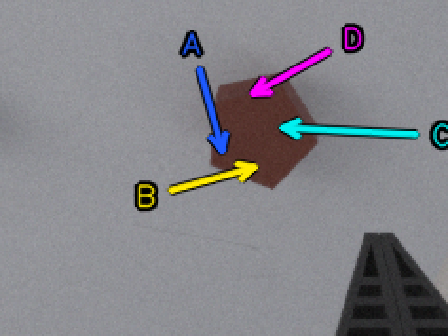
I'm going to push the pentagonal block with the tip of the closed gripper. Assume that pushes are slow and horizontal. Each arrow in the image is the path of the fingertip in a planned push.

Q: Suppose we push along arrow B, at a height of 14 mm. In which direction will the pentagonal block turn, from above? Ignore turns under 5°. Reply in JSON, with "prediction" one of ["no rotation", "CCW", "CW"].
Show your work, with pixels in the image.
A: The push goes from (171, 190) to (254, 167).
In the image, it goes mostly right.
The center of mass is at (260, 128).
The push's line passes below the center of mass.
Pushing right, below the center of mass, turns it counterclockwise.
Answer: {"prediction": "CCW"}
